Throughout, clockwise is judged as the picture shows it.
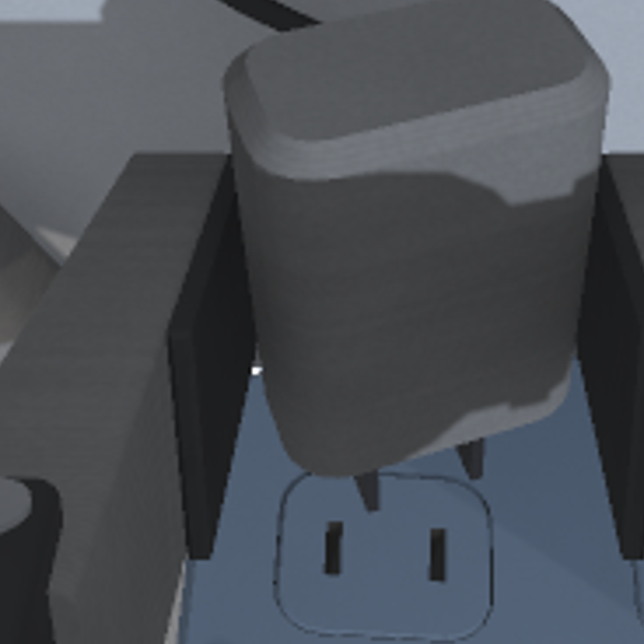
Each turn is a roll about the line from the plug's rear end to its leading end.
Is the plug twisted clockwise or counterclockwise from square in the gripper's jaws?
counterclockwise
